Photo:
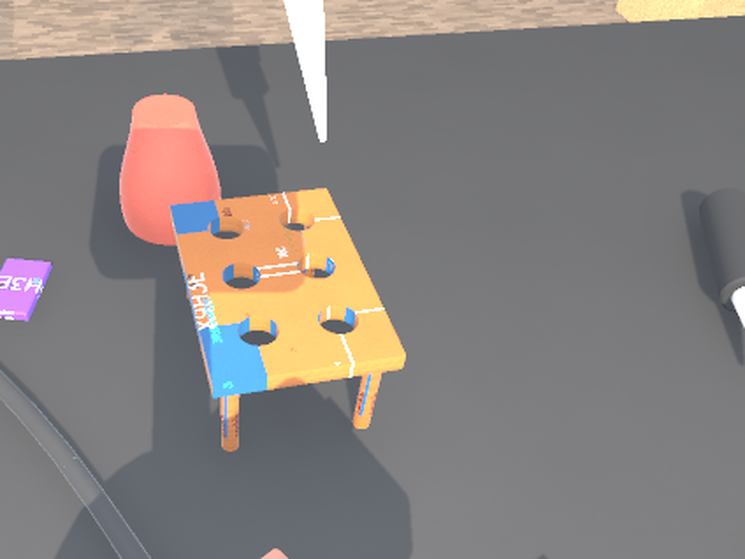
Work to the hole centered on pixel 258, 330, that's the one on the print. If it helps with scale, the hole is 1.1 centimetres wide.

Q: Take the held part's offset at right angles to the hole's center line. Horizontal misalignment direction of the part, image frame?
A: right
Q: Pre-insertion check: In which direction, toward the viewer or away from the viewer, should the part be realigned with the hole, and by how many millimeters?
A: Toward the viewer, 31.1 mm
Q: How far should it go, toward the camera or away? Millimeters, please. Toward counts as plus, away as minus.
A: +31.1 mm
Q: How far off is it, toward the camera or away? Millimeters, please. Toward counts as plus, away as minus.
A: -31.1 mm
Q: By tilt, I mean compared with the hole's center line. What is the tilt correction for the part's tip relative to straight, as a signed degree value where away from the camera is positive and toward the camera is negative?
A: +13.0°
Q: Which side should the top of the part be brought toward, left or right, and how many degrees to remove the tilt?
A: Right, 13.6°
